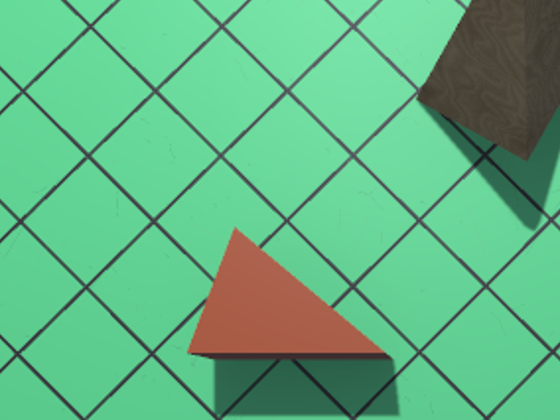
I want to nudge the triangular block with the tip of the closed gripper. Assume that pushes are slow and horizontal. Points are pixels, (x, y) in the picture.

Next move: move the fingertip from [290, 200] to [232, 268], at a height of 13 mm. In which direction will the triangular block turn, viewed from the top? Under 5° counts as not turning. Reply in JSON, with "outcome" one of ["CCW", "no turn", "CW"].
{"outcome": "CCW"}
